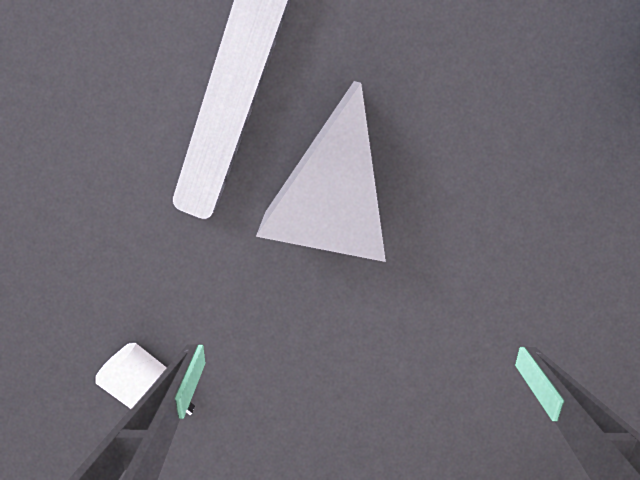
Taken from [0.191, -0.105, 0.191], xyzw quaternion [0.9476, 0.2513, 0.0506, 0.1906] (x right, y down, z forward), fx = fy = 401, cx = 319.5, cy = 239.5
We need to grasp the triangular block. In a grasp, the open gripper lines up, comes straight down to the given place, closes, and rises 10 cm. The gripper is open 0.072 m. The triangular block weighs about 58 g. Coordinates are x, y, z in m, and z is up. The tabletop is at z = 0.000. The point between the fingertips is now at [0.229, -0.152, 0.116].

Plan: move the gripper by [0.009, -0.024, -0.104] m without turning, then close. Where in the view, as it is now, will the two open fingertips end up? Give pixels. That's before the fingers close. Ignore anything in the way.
[257, 258] and [403, 259]

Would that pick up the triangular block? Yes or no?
No

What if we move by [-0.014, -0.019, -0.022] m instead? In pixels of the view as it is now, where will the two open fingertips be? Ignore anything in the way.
[154, 331] and [403, 333]

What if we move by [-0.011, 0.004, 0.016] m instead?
[138, 369] and [527, 372]

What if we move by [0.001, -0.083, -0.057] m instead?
[165, 404] and [332, 405]

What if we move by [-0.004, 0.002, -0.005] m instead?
[199, 326] and [502, 329]

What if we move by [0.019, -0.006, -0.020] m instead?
[275, 349] and [523, 351]

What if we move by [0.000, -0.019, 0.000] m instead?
[174, 407] and [467, 409]
